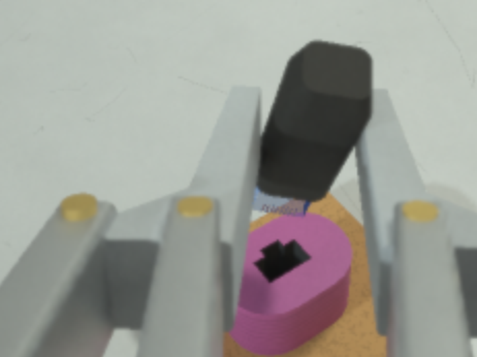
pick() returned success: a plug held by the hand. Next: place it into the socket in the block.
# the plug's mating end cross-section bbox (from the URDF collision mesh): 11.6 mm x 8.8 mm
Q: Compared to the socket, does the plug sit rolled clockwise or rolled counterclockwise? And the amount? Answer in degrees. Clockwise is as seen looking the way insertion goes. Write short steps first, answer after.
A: Across its tip, its midline runs from (252, 196) to (303, 204)
Matched to the socket, that would run from (256, 212) to (299, 189)
So it's rolled about 37° clockwise
Answer: 37° clockwise
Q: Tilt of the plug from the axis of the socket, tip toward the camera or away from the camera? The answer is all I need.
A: away
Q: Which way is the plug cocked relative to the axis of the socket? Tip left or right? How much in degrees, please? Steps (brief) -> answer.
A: Tip at (278, 200)
50 mm back along its center line: (335, 75)
If it were straight, that would be at (274, 13)
The difference has a component of 57.9 px right
At about 5.83 px/mm, that's 57.9 / 5.83 = 9.9 mm
Its rear end leans asin(9.9 / 50) = 11° that way, so its tip points left
Answer: 11° left
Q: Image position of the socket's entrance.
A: (282, 260)
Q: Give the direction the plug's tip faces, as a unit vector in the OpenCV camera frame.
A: [-0.20, 0.54, 0.82]
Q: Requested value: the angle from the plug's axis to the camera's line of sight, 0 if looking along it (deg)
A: 27
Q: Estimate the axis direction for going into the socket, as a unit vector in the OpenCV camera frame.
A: [0.00, 0.76, 0.65]
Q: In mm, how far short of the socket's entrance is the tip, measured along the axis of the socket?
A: 20.2 mm
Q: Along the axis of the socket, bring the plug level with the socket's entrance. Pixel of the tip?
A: (279, 256)
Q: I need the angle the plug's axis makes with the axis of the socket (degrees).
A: 20
